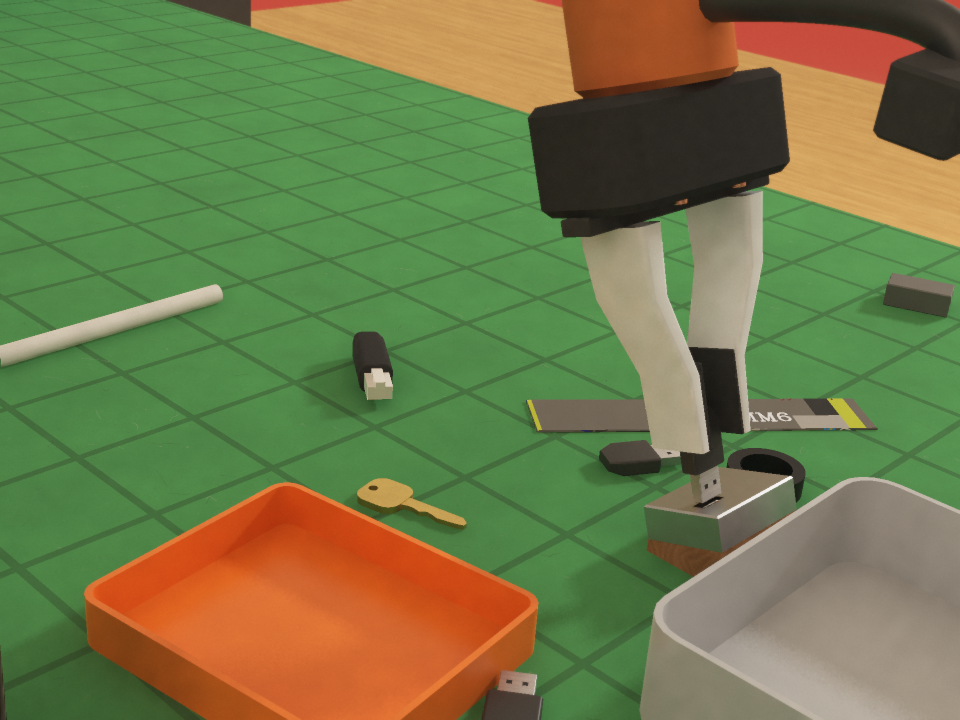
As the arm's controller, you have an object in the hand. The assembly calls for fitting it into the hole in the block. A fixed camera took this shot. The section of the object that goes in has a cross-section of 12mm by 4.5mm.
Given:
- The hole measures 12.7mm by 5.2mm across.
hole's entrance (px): (708, 502)
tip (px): (707, 497)
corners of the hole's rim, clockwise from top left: (692, 506), (712, 495), (723, 497), (703, 508)
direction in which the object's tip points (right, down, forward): [0.16, 0.96, 0.22]
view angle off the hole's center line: 71 deg
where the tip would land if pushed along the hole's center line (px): (708, 502)
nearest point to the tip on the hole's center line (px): (707, 497)
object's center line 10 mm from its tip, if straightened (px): (704, 472)
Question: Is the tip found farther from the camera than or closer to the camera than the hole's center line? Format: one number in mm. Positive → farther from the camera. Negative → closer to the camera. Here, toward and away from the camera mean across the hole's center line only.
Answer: 0.0
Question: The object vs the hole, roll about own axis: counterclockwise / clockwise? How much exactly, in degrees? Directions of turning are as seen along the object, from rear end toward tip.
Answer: 0 deg
